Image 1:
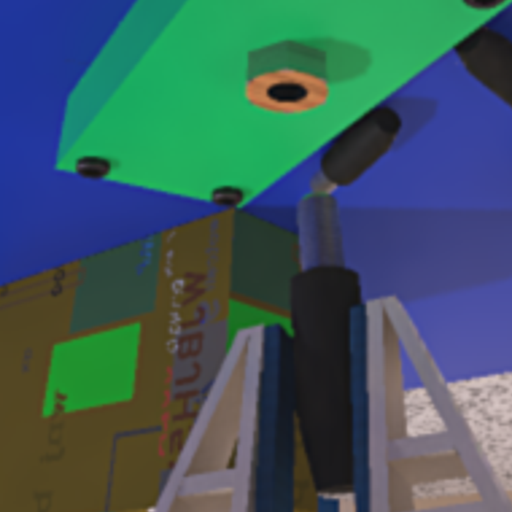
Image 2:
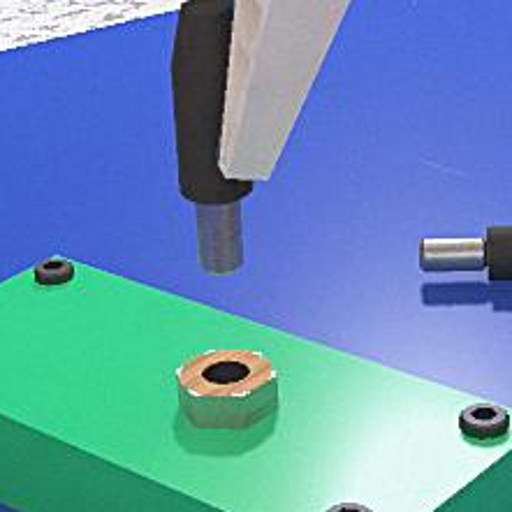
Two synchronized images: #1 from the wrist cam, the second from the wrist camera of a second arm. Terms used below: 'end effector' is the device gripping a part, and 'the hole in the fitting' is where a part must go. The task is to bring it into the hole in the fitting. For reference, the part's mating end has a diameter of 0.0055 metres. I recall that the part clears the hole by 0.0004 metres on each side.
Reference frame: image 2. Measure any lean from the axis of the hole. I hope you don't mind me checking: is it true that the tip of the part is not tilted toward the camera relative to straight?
Yes
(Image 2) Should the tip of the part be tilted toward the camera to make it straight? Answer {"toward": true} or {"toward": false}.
{"toward": true}
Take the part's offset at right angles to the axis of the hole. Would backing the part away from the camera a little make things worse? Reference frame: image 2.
No
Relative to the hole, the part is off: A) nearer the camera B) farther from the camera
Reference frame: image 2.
A
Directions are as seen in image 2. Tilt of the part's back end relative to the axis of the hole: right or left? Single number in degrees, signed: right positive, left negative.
+1
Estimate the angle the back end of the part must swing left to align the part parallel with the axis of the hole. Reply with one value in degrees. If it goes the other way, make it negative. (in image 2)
+1
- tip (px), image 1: [317, 198]
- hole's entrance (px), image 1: [287, 92]
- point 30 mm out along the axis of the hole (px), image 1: [284, 300]
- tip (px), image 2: [221, 267]
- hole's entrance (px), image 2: [225, 372]
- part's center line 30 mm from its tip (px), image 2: [207, 39]
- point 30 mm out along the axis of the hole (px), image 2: [206, 156]
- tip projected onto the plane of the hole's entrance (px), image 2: [232, 389]
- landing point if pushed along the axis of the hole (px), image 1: [316, 86]
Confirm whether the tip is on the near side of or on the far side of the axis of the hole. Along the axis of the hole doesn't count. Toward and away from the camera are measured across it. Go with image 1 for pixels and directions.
near side
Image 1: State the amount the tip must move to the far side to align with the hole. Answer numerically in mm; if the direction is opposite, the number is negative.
+1.7
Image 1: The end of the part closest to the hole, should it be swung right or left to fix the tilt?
It should be swung right.
